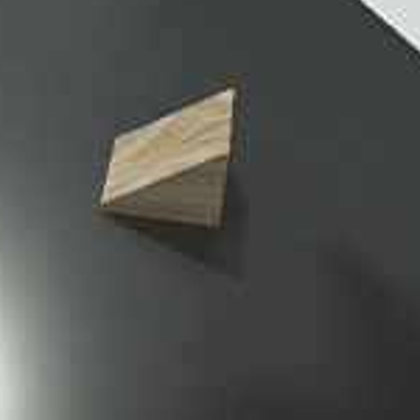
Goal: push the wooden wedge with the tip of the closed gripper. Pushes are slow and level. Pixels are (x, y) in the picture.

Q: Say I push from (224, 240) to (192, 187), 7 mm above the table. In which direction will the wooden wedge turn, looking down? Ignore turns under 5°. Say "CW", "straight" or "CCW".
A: straight
